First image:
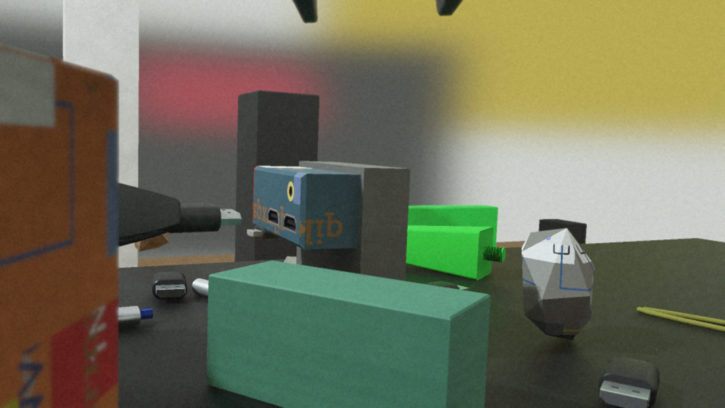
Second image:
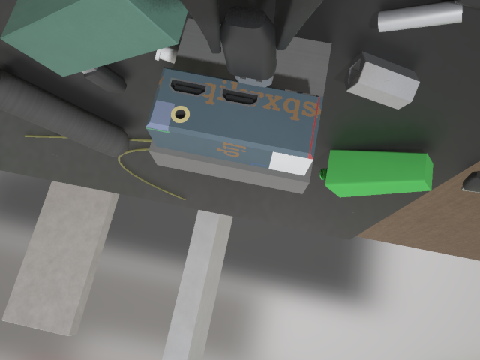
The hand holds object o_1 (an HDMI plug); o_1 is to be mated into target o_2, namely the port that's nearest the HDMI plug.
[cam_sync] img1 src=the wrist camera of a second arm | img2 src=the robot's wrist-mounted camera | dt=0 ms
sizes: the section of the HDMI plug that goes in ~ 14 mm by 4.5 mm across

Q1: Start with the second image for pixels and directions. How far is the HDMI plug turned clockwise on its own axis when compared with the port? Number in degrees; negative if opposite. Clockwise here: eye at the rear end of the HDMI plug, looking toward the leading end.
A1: 4
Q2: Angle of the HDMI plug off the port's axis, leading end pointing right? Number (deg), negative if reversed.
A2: 6
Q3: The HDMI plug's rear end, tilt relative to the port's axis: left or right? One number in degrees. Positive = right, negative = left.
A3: -6
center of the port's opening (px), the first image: [273, 216]
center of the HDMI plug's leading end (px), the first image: [235, 216]
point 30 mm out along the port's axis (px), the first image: [200, 217]
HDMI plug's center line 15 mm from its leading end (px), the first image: [200, 217]
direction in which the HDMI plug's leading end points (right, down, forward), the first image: [0.85, -0.01, 0.53]
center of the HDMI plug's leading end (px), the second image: [253, 80]
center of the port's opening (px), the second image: [239, 97]
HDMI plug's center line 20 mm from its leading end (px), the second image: [249, 47]
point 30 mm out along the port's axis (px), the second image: [240, 54]
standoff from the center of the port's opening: 14.6 mm
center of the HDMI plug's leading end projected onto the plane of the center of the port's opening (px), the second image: [252, 98]
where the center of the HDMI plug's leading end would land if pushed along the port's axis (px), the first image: [269, 216]
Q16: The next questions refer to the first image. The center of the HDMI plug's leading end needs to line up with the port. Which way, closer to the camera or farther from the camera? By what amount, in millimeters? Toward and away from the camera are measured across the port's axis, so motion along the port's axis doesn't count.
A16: 5.1 mm closer
